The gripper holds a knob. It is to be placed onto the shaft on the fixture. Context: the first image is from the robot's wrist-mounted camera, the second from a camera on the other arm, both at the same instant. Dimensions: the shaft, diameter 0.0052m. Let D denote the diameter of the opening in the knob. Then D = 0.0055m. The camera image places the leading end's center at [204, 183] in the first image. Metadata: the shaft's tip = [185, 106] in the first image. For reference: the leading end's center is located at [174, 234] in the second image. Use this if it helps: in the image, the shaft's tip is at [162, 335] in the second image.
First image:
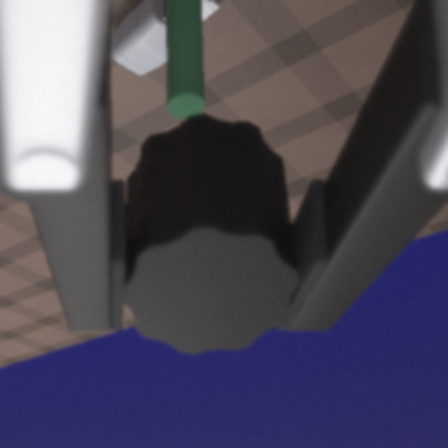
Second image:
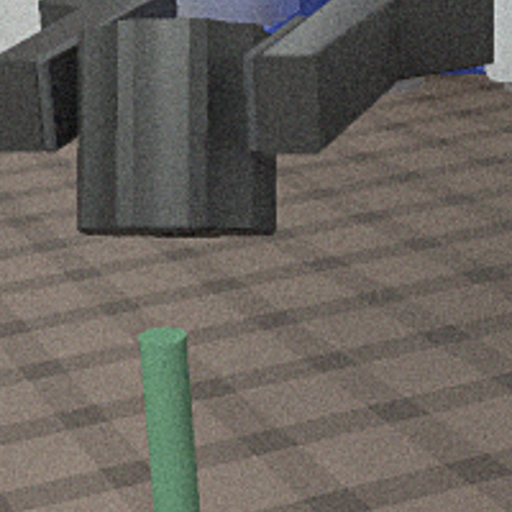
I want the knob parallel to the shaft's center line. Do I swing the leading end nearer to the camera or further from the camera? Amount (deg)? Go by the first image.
nearer, 21 degrees
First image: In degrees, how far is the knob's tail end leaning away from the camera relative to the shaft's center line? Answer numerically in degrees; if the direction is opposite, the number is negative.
-21
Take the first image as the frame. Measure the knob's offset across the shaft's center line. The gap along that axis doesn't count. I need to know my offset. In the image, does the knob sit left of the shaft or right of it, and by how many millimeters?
Right of it, 2 mm
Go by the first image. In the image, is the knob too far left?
No
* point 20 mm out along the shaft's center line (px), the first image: [188, 240]
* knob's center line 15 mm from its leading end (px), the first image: [207, 262]
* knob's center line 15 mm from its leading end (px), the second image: [175, 91]
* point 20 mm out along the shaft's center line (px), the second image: [147, 157]
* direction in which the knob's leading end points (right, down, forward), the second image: [-0.01, 1.00, -0.04]
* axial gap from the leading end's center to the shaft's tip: 12 mm
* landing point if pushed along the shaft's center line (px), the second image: [182, 337]
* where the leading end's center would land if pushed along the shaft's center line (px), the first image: [202, 106]
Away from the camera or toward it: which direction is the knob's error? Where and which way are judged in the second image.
Toward the camera.
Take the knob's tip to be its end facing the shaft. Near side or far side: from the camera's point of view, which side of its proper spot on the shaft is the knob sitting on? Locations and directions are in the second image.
Near side
